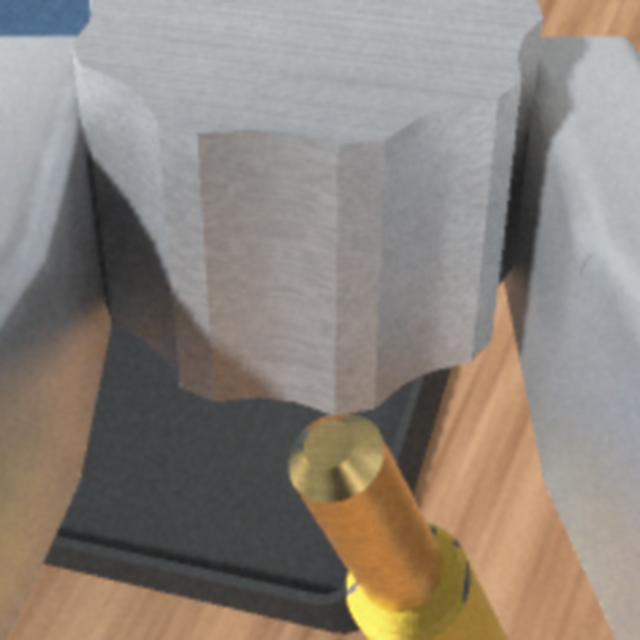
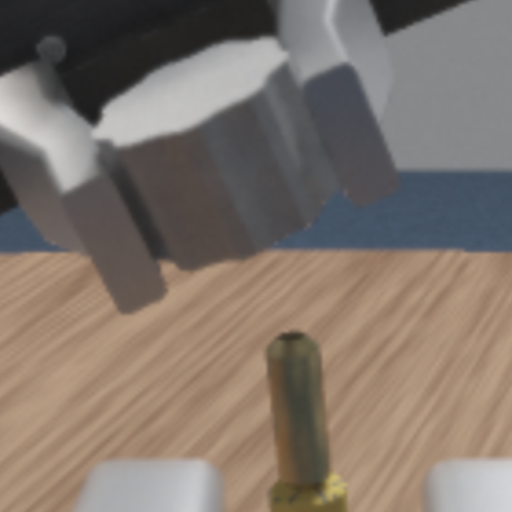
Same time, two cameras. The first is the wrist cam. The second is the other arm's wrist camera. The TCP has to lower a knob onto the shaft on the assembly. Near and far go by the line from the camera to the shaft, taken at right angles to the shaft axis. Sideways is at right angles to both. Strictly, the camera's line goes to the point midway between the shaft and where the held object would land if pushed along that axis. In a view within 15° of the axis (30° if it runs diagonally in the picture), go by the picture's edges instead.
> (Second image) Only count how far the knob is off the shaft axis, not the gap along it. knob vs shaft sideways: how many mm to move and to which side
4.2 mm, right

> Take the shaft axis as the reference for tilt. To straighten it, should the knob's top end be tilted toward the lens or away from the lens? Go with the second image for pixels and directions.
Away from the lens, 11 degrees.

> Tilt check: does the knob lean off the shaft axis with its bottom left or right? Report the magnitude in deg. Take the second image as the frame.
right, 17 degrees

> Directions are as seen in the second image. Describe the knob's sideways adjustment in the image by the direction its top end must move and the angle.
Right, 17°

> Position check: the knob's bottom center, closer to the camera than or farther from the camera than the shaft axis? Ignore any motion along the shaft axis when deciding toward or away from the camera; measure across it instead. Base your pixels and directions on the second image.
closer

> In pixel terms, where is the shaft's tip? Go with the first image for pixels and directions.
x=328, y=444

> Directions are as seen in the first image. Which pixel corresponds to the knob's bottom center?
x=307, y=263

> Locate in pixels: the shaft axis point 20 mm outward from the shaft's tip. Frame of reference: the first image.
x=236, y=285

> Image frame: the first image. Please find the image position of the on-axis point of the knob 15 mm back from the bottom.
x=307, y=72

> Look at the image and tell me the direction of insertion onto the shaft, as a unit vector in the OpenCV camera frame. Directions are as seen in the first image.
[0.31, 0.70, 0.65]

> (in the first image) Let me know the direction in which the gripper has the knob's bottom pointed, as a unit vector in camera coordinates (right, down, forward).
[0.00, 0.83, 0.55]

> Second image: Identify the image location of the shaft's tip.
x=291, y=336

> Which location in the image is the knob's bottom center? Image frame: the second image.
x=247, y=213

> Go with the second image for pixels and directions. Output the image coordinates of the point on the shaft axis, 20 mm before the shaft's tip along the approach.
x=276, y=195

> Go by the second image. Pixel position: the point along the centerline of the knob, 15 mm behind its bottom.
x=201, y=117

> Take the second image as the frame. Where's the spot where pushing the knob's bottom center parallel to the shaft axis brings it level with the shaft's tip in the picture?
x=261, y=344

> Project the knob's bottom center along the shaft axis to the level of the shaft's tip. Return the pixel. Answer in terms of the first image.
x=383, y=412

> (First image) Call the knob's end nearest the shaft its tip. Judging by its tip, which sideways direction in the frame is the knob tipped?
Left

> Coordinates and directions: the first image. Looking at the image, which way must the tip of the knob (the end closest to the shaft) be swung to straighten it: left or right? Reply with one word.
right
